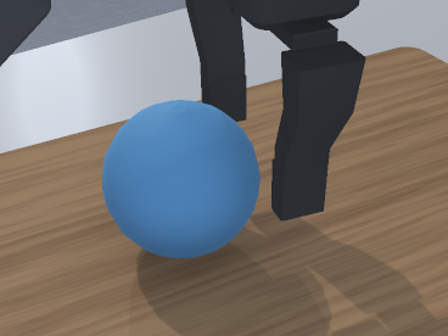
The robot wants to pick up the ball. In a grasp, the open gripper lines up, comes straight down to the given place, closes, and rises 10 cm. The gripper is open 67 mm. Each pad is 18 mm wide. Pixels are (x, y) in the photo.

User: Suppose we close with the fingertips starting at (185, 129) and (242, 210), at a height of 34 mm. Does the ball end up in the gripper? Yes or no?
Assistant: Yes
